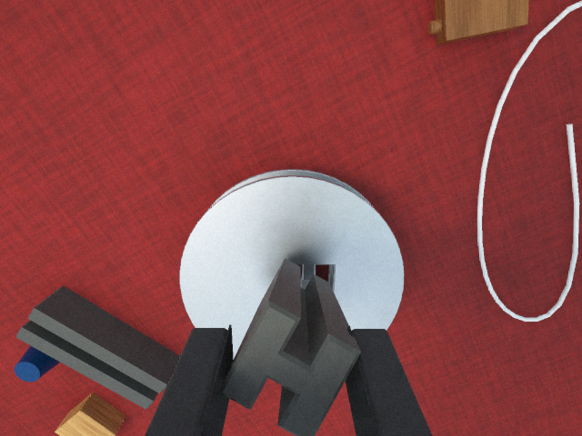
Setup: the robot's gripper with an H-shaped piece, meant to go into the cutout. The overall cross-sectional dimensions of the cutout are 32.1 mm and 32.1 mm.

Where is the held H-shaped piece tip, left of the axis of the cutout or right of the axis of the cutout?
left
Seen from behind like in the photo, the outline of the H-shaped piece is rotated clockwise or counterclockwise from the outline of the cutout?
clockwise
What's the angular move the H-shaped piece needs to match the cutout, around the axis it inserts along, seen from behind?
28 degrees counterclockwise
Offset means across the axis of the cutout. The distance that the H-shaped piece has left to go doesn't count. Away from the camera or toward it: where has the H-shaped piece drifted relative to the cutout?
Toward it
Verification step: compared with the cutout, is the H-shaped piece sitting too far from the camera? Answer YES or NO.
NO
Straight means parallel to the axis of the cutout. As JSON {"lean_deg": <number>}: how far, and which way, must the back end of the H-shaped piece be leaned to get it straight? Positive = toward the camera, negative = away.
{"lean_deg": -18}
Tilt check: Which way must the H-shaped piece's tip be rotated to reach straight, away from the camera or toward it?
The tip must be rotated 18° toward the camera.
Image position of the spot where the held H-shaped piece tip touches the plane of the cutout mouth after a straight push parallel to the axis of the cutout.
(294, 284)
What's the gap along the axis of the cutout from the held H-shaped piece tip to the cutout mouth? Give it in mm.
9.3 mm
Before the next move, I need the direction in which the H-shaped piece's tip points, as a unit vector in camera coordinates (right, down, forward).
[0.03, 0.00, 1.00]
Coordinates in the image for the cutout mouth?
(308, 287)
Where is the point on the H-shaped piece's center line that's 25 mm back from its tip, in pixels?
(294, 301)
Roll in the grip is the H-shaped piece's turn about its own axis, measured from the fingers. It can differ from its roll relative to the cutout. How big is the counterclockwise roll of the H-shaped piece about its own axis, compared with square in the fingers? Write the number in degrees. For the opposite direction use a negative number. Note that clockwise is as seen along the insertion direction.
-28
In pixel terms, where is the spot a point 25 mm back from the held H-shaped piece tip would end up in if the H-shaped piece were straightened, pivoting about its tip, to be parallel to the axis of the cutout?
(295, 315)
